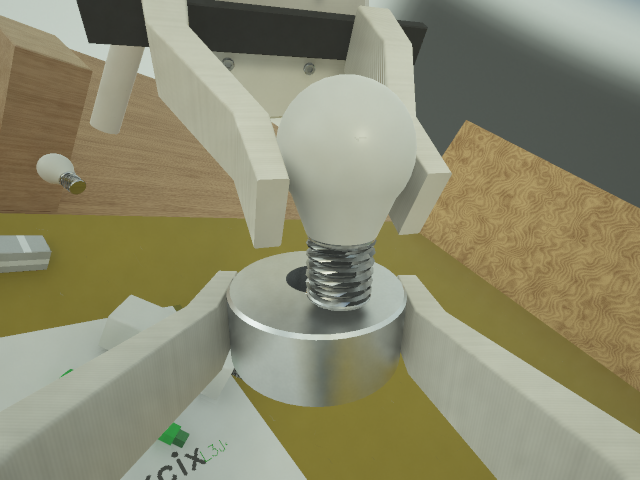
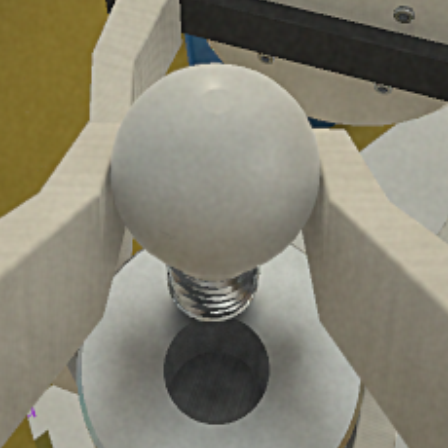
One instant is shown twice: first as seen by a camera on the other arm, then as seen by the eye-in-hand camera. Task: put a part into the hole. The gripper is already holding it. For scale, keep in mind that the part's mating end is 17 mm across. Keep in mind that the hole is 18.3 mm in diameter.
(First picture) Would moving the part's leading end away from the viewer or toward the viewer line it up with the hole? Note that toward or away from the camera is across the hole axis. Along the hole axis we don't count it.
Away

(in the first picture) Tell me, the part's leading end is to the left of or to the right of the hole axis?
Right

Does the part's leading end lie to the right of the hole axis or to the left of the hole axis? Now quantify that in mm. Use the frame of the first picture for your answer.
6 mm right
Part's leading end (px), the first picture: [338, 294]
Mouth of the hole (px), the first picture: [317, 278]
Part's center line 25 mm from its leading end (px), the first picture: [343, 199]
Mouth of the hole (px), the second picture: [216, 367]
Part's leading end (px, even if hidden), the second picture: [212, 280]
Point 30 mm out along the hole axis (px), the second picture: [220, 288]
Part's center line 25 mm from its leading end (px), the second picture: [214, 207]
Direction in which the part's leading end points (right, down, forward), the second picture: [-0.04, 0.69, 0.72]
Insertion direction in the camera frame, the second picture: [-0.04, 0.69, 0.72]
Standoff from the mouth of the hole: 2 mm
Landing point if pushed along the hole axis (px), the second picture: [212, 285]
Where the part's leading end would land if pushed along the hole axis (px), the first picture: [338, 302]

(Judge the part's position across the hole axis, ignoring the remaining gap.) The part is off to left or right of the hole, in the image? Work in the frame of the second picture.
Left

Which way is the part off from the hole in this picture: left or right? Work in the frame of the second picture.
left
